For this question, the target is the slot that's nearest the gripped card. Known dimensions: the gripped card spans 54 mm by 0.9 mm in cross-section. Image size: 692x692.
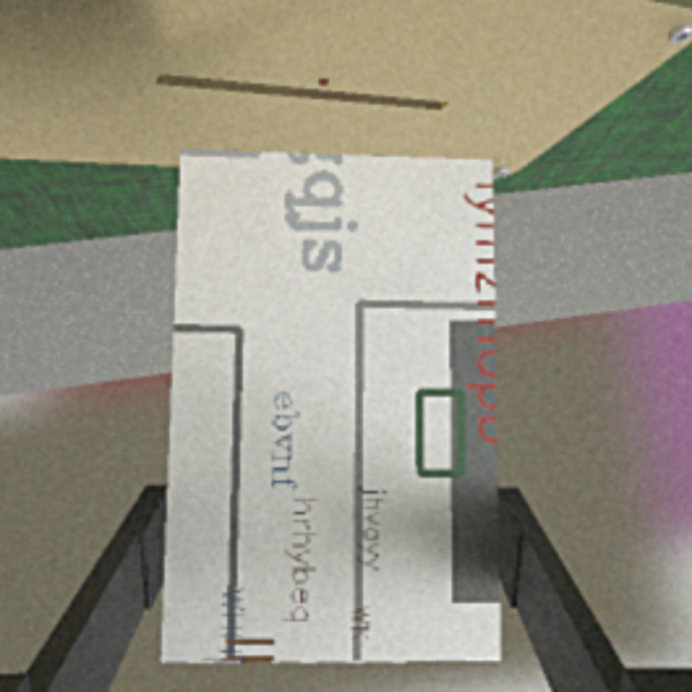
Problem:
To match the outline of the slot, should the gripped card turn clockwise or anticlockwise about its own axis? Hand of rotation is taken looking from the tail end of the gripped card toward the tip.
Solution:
Clockwise

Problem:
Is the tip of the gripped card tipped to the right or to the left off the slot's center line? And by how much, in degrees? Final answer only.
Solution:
Right, 10°

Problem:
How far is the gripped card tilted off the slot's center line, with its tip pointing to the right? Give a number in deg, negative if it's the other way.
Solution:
10

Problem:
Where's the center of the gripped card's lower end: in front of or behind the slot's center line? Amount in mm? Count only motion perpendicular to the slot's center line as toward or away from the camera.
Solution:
In front, 5 mm

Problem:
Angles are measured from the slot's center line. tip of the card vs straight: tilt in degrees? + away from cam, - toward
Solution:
+4°

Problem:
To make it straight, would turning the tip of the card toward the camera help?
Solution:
Yes

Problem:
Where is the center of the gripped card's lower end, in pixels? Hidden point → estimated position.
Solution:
(338, 155)

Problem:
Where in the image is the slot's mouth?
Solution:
(314, 94)

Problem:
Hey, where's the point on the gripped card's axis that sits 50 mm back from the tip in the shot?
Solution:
(335, 438)

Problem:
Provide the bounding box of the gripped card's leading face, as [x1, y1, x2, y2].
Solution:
[189, 148, 484, 161]

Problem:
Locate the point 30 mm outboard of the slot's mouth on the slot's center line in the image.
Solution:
(341, 254)

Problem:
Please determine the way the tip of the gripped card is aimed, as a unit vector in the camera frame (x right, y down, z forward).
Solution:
[0.00, -0.99, 0.13]

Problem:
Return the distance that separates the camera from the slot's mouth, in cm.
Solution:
15.4 cm

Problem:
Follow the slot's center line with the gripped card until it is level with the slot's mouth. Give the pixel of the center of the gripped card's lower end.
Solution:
(325, 78)

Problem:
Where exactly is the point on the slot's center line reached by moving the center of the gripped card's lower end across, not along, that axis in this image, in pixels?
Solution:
(327, 168)

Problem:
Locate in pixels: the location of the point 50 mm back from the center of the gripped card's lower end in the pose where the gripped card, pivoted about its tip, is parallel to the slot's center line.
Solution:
(386, 436)
